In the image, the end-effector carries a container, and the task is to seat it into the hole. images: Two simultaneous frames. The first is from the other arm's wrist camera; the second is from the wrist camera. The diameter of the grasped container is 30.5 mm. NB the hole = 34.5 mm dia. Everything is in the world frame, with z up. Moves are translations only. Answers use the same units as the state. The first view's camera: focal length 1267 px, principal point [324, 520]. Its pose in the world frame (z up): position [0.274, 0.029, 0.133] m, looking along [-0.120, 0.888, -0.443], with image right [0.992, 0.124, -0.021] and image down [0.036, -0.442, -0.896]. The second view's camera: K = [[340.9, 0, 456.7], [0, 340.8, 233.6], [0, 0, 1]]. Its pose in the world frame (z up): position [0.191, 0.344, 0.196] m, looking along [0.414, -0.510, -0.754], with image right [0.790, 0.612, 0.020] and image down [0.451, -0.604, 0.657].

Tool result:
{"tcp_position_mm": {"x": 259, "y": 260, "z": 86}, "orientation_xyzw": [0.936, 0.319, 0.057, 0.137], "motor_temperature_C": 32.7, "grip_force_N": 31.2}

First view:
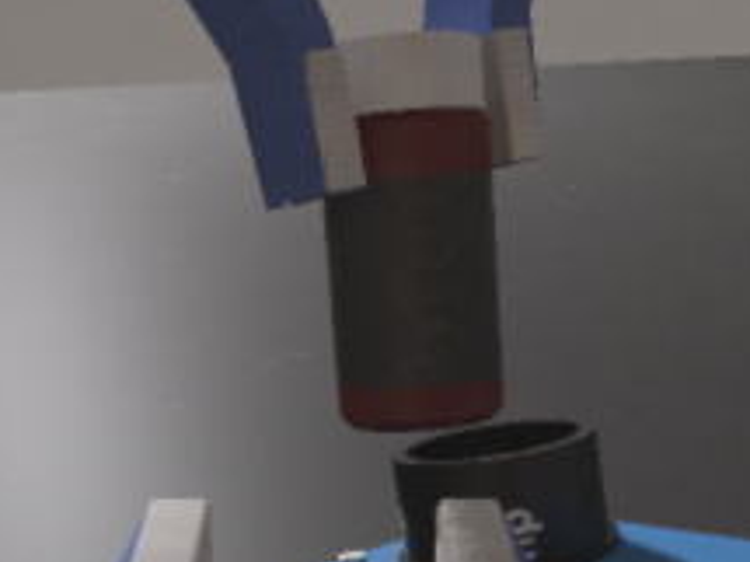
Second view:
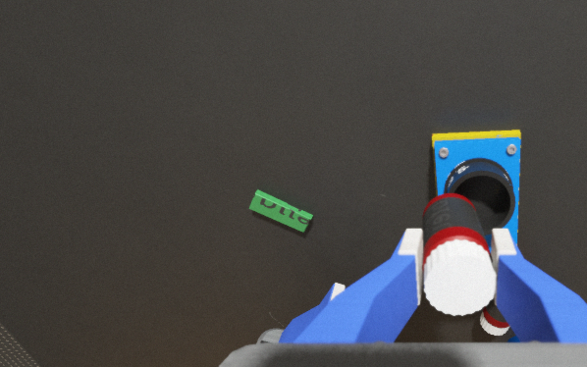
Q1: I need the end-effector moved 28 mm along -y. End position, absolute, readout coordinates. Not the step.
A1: {"x": 259, "y": 232, "z": 86}

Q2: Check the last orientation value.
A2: [0.936, 0.319, 0.057, 0.137]
